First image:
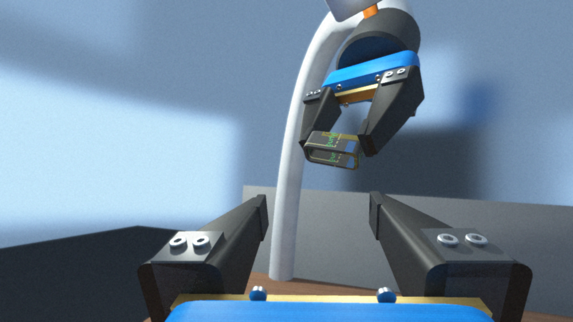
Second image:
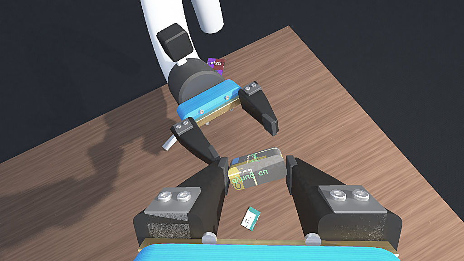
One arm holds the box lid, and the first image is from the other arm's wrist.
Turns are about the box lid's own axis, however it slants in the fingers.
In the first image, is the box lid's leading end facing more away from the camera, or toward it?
toward
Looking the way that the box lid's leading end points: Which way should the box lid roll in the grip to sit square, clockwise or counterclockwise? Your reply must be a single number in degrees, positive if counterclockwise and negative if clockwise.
-16
